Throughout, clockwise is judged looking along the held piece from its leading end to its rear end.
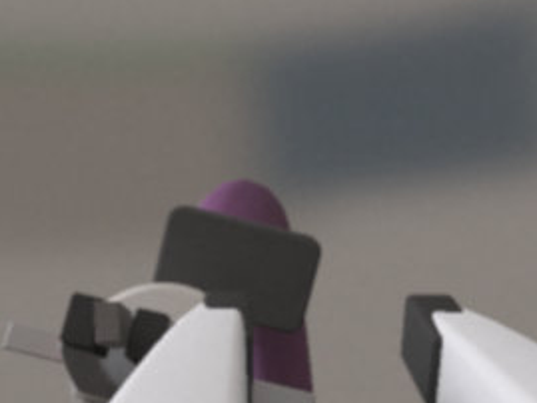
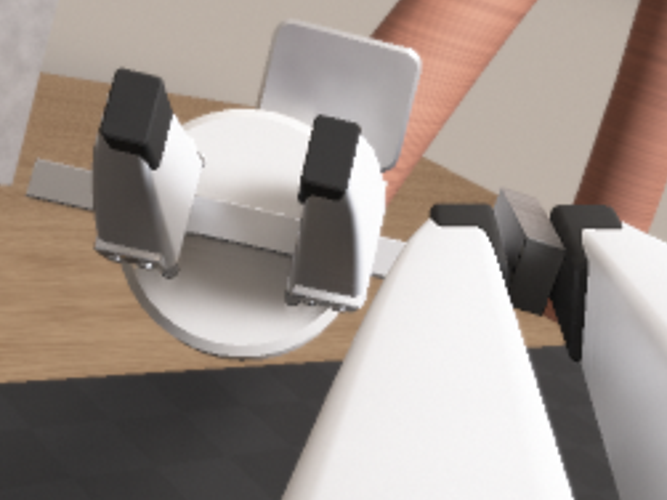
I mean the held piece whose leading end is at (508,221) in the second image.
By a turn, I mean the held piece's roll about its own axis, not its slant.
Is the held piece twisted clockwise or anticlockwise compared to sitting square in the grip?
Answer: Anticlockwise
